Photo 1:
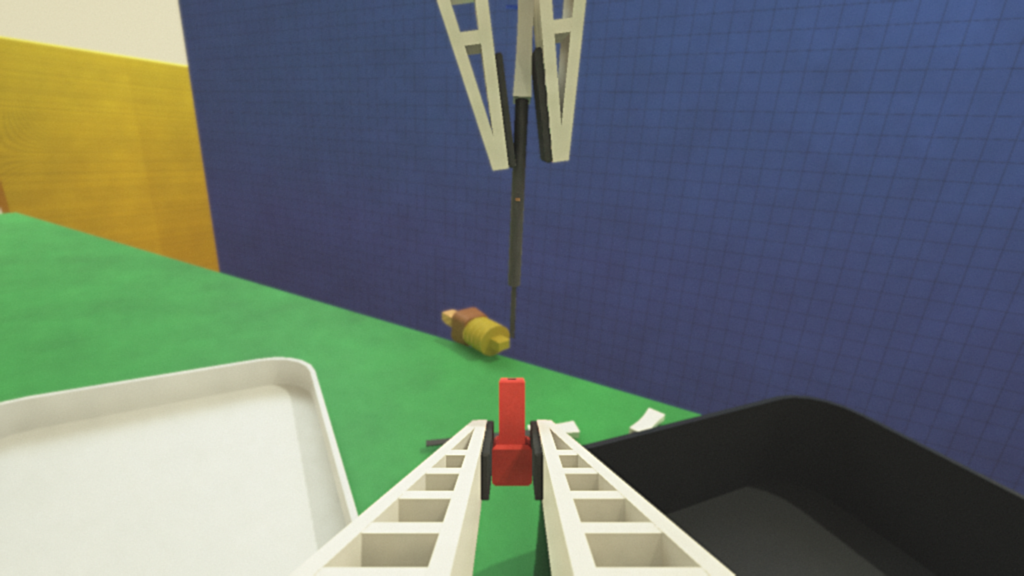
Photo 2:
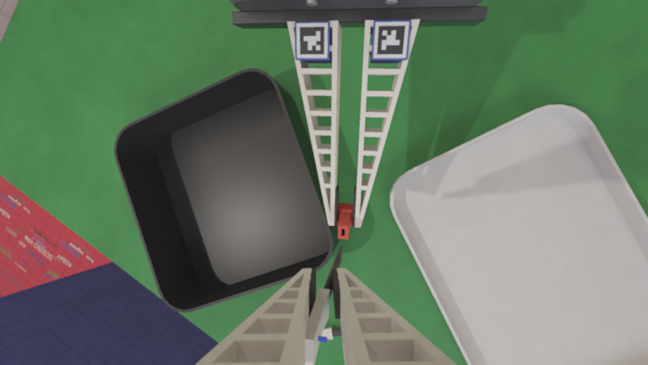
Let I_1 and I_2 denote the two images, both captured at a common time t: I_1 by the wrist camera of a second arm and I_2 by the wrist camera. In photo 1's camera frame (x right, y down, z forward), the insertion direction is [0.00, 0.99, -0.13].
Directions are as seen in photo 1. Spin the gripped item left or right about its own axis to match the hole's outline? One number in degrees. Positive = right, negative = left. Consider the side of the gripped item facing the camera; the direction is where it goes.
0
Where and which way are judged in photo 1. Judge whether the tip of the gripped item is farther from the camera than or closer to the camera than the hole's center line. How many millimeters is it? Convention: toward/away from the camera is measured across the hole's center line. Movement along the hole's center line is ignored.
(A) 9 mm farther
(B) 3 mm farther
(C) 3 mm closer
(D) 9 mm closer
B
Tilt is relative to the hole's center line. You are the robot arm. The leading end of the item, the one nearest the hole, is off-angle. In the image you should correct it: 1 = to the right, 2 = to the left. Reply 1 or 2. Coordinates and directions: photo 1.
1
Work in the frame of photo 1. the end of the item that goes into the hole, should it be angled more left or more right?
right
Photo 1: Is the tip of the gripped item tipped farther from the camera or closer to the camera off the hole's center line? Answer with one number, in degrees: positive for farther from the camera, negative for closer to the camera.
21
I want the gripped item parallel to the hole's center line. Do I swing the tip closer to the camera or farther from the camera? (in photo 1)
Closer
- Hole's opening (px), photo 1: [512, 379]
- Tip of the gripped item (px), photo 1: [511, 335]
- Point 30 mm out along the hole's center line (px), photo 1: [512, 261]
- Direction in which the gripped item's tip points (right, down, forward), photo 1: [-0.04, 0.97, 0.23]
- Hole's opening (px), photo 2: [343, 232]
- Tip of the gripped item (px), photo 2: [341, 249]
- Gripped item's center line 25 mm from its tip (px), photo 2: [335, 267]
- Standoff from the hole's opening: 11 mm
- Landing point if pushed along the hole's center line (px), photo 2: [343, 237]
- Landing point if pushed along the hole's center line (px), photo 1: [511, 378]
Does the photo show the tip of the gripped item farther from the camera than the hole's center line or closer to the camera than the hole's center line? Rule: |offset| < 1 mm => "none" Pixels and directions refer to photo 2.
Farther
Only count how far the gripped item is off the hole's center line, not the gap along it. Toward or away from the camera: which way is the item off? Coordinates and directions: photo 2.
Away from the camera
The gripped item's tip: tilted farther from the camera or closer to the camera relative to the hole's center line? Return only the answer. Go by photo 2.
Farther
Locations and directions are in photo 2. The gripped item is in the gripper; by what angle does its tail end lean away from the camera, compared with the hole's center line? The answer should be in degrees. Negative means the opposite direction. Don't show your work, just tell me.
-20
